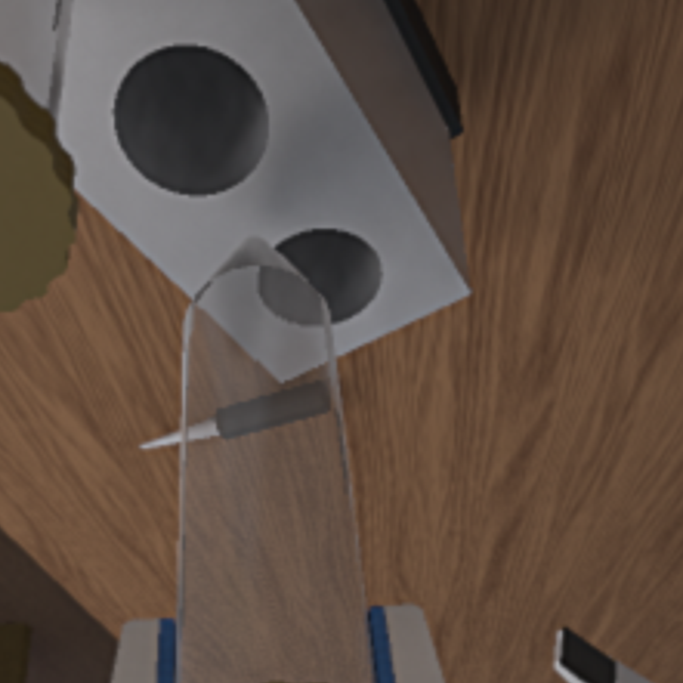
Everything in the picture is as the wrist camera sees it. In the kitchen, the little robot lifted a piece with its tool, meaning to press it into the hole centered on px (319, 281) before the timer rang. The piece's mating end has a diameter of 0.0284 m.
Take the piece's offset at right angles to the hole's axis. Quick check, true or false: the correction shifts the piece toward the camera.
False

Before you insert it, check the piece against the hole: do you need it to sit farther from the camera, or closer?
Farther

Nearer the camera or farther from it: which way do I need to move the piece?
Farther from it.

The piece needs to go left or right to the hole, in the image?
Right

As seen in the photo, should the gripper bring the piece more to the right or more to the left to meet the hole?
It should bring it more to the right.

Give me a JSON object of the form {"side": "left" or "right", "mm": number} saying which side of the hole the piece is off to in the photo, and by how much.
{"side": "left", "mm": 14.3}

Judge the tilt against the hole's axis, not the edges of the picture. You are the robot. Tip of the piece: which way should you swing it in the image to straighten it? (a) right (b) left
a

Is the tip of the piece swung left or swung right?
It's swung left.

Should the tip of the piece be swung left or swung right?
It should be swung right.

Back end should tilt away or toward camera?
away

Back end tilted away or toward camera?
toward

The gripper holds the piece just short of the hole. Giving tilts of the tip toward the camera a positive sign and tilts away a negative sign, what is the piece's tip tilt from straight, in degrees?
-9°
